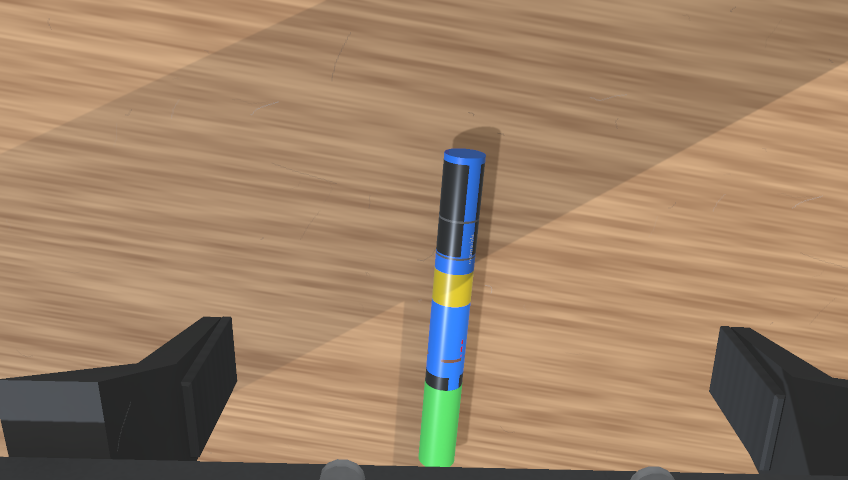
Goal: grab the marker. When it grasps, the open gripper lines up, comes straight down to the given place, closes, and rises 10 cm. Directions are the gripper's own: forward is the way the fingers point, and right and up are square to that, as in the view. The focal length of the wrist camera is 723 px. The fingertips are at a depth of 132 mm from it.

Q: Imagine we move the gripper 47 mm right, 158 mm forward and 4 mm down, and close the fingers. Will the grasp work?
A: No

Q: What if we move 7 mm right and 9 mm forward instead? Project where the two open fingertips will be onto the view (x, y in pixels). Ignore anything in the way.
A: [284, 328] and [736, 337]

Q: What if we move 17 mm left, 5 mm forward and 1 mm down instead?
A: [152, 336] and [610, 345]
